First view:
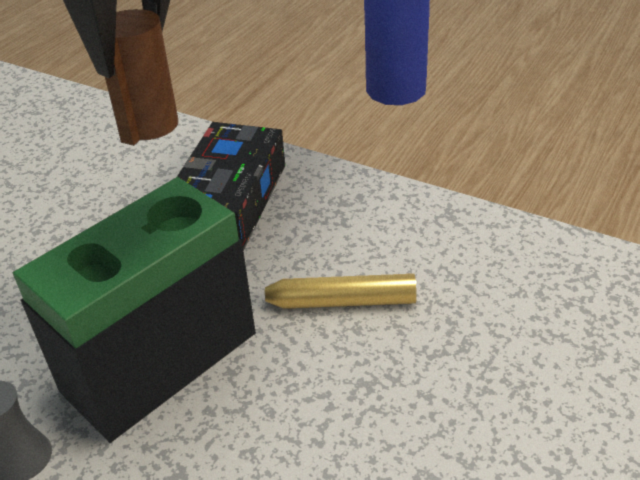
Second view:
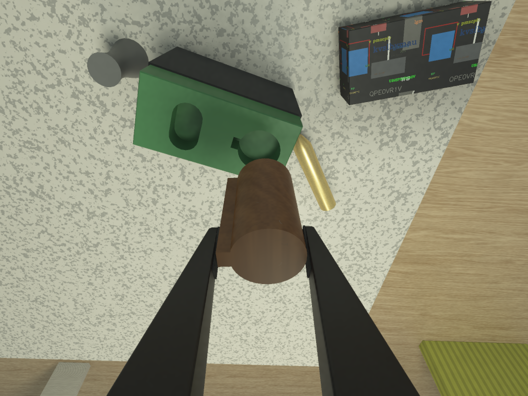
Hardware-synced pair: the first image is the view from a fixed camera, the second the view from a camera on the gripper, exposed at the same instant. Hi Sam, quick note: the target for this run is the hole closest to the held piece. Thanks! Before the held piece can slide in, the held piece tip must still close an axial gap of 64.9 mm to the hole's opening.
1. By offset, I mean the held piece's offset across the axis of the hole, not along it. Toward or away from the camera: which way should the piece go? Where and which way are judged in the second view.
Away from the camera
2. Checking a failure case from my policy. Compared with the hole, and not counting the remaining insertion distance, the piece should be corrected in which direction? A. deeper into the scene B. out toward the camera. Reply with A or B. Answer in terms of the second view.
A
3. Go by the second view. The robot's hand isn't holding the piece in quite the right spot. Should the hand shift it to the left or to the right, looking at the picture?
It should shift it to the left.
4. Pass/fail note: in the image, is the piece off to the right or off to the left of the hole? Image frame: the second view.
Off to the right
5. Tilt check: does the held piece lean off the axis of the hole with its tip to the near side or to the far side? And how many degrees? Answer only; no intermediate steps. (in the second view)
0°
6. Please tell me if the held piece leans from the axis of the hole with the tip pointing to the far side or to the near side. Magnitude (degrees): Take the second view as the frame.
0°
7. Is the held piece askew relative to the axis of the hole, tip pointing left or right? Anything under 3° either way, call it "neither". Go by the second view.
neither
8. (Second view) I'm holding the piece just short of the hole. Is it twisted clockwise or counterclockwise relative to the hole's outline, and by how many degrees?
Counterclockwise, 20 degrees.
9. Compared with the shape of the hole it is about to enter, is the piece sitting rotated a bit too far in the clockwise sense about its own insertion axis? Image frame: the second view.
No
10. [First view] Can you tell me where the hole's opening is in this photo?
x=174, y=213
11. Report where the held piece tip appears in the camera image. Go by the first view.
x=149, y=124
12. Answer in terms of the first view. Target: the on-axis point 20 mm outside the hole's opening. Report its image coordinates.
x=169, y=189
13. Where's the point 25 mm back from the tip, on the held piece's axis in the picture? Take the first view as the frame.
x=141, y=88
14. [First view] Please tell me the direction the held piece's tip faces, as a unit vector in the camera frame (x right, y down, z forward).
[0.05, 0.76, 0.65]
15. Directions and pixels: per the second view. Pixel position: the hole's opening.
x=259, y=150
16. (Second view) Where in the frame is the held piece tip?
x=264, y=183
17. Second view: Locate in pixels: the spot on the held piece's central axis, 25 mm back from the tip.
x=265, y=205
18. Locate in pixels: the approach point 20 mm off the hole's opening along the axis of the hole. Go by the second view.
x=258, y=161
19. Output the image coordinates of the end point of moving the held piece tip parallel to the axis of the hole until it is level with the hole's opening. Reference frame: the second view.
x=263, y=142
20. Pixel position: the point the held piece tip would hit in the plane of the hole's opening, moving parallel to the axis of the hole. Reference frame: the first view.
x=168, y=206
